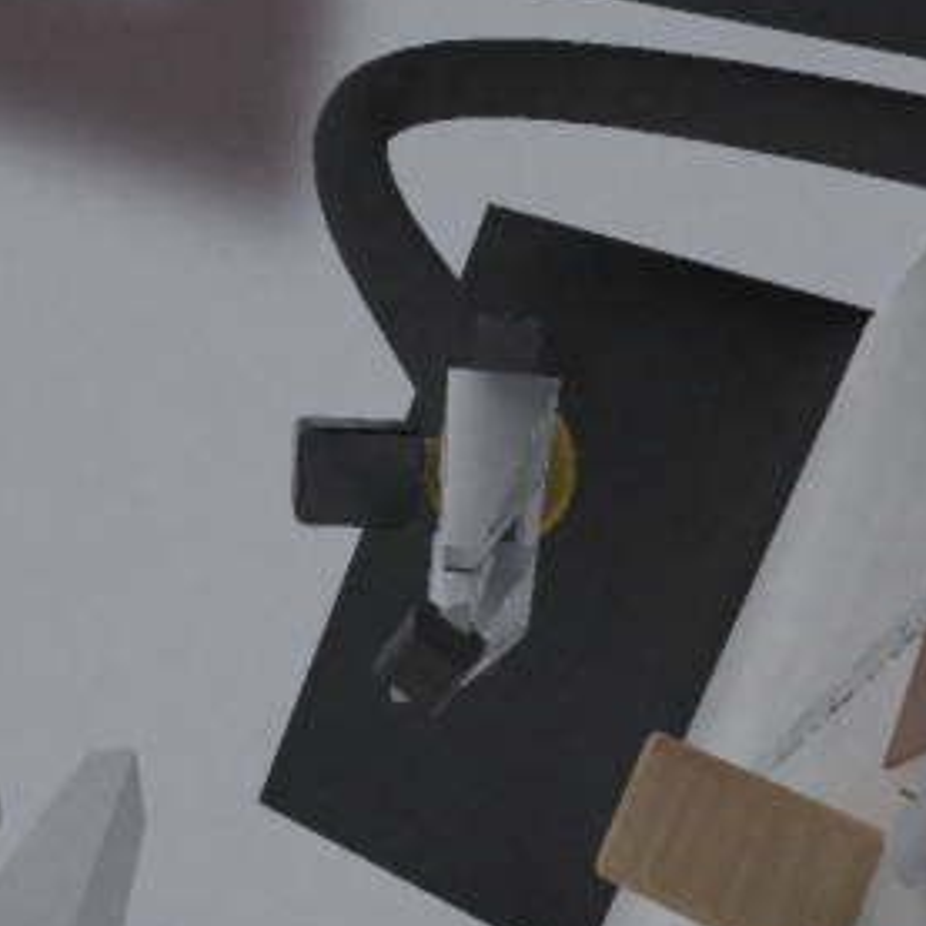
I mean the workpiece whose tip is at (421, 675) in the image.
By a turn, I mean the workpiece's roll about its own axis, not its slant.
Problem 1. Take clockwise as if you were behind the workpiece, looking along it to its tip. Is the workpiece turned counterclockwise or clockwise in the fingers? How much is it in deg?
29.6° counterclockwise
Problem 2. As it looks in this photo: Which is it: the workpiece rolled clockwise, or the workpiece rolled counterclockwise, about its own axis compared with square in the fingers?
Clockwise
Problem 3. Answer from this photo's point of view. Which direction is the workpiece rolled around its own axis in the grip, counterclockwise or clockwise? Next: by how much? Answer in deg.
29.6° clockwise
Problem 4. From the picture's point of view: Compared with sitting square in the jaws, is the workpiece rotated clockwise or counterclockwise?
Clockwise
